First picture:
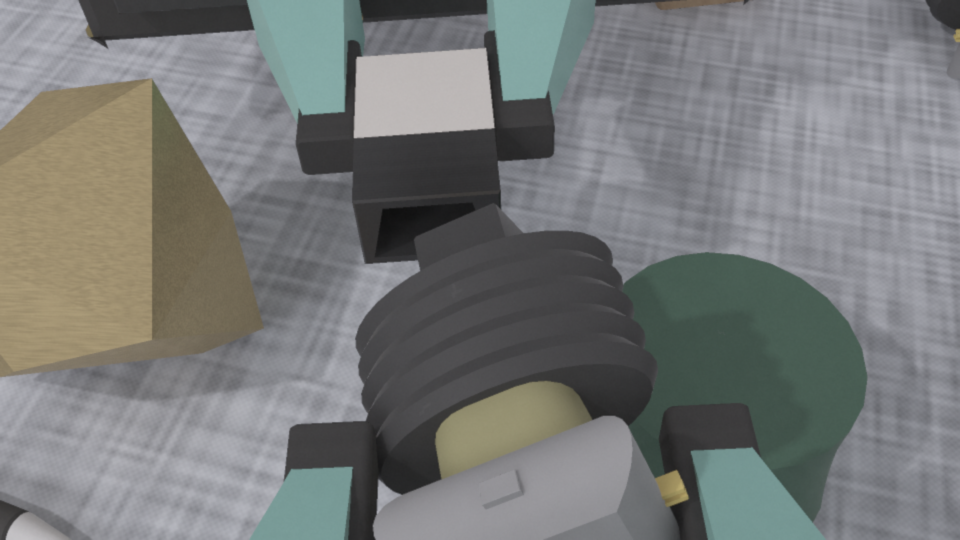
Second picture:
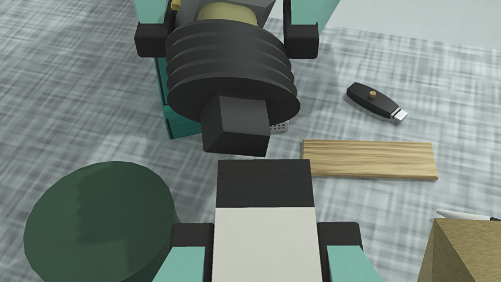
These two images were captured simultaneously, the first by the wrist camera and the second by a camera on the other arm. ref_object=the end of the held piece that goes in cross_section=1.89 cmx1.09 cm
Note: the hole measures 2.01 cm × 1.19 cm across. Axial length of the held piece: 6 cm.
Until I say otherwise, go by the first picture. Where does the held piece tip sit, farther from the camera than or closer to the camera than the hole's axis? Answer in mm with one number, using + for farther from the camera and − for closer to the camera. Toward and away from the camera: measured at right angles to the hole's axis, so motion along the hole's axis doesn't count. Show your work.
The first picture: leading end at [467, 241], hole at [430, 230]
The second picture: leading end at [241, 144], hole at [263, 176]
Let g be the gap along the axis, d the offset away from the first picture's camera, and s the offset to the right in the first picture
s ≈ 5.9 mm
In the first picture it looks 2.0 mm out along the axis: 0.74 g + 0.68 d - 0.02 s = 2.0
In the second picture it looks 8.9 mm out along the axis: 0.8 g - 0.6 d = 8.9
Solving: g = 7.4 mm, d = -5.0 mm
So: -5.0
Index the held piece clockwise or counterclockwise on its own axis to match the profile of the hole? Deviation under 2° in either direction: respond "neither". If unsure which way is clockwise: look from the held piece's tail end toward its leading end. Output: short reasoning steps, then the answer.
Across its leading end, its midline runs from [417, 263] to [518, 220]
Matched to the hole, that would run from [412, 250] to [521, 233]
So it's rolled about 19° counterclockwise
So: clockwise
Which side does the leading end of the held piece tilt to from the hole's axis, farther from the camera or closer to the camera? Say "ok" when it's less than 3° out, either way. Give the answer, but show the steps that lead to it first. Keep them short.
If it were straight, the held piece would be seen about 48° from end-on
It's seen about 42° from end-on
Its tail end leans 48 - 42 = 6° closer to the camera, so its leading end points farther from the camera
So: farther
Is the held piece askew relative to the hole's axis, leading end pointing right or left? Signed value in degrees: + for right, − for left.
-7
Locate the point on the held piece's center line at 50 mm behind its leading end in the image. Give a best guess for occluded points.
[534, 510]
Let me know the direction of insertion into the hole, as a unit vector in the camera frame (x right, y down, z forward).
[-0.06, -0.76, 0.64]
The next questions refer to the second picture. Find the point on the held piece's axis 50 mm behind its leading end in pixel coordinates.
[224, 20]
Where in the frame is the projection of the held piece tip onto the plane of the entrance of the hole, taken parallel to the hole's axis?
[241, 165]
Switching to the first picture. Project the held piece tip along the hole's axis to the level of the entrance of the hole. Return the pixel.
[464, 207]
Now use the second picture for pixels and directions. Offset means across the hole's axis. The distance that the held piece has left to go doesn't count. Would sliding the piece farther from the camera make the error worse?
No
